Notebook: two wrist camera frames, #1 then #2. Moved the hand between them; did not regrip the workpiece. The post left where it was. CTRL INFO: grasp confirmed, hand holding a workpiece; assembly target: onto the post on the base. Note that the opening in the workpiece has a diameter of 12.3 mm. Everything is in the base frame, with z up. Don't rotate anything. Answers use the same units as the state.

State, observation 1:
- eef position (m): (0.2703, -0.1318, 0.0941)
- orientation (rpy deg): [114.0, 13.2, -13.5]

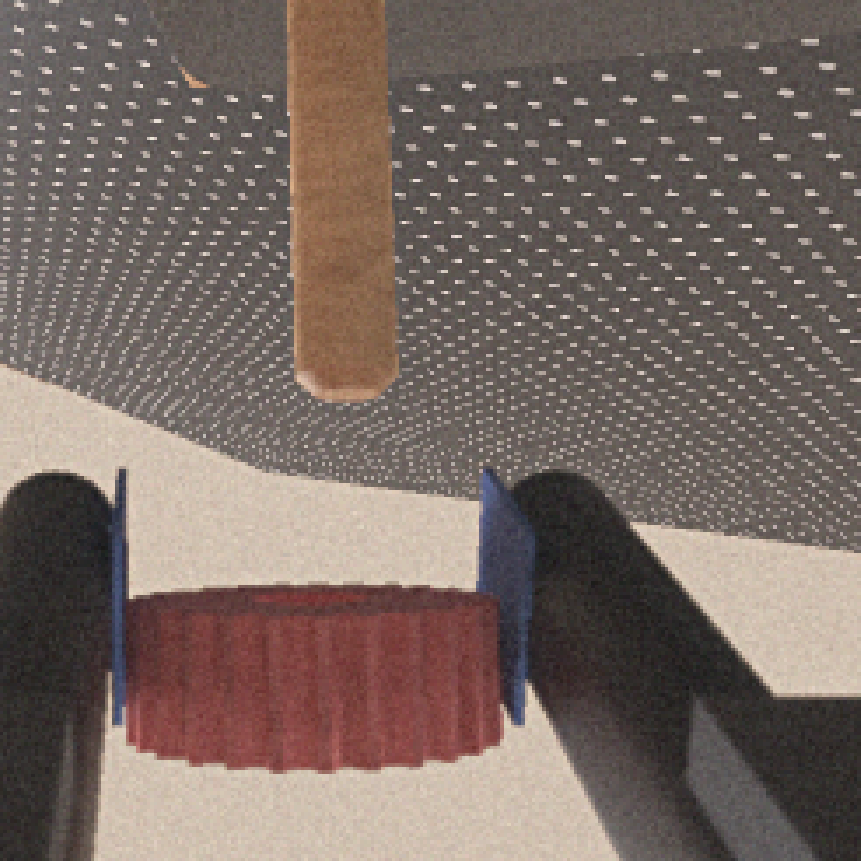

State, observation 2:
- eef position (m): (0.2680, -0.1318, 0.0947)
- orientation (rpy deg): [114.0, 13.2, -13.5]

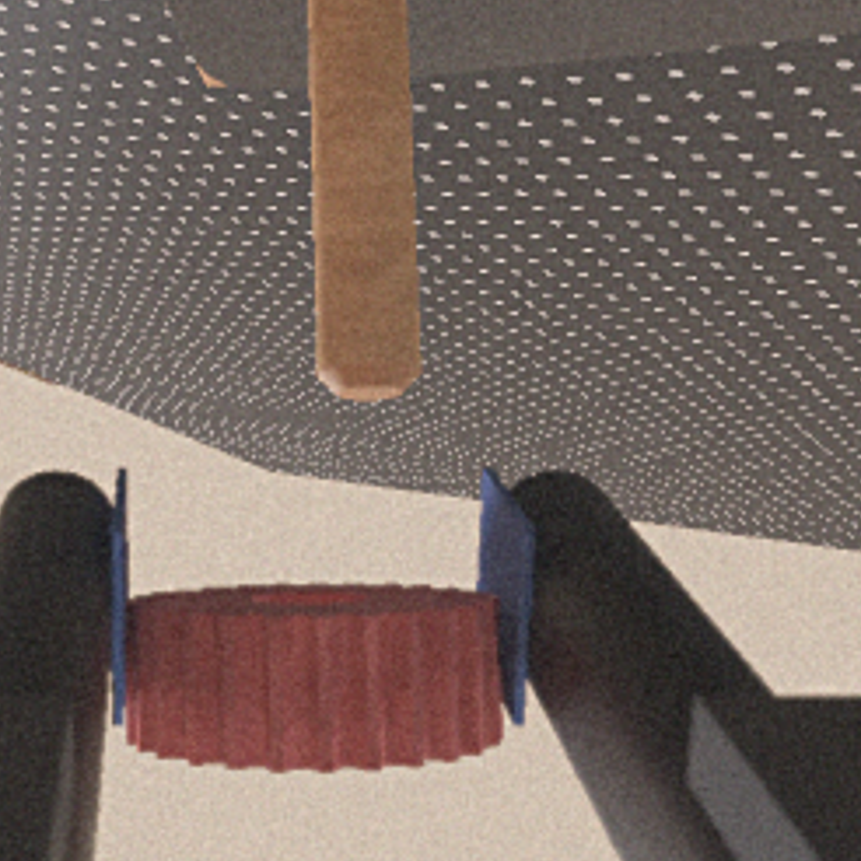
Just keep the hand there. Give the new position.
(0.2680, -0.1318, 0.0947)
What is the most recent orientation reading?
[114.0, 13.2, -13.5]
